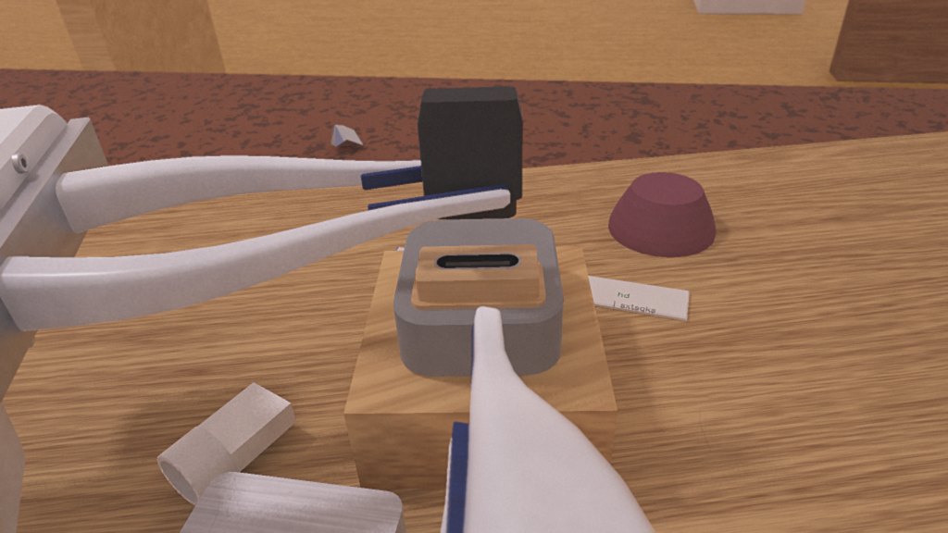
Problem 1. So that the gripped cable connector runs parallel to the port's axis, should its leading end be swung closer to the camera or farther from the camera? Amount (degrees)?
0.3° farther
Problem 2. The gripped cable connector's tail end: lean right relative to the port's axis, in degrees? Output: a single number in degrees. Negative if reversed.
+0.2
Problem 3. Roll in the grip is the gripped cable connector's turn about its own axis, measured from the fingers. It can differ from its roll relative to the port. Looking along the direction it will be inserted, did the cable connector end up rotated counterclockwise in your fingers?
No
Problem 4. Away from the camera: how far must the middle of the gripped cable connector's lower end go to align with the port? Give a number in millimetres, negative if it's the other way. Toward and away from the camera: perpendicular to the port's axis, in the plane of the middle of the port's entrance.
0
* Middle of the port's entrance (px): (477, 261)
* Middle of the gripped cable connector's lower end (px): (474, 214)
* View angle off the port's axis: 55.8°
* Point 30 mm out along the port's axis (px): (473, 169)
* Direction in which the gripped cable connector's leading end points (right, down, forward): [0.04, 0.82, 0.56]
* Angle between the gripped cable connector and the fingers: 90.0°
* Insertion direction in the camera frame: [0.04, 0.82, 0.57]
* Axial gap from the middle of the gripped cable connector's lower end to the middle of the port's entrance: 16 mm
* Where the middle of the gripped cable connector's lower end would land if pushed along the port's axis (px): (476, 261)
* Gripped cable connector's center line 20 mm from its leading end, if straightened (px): (471, 148)
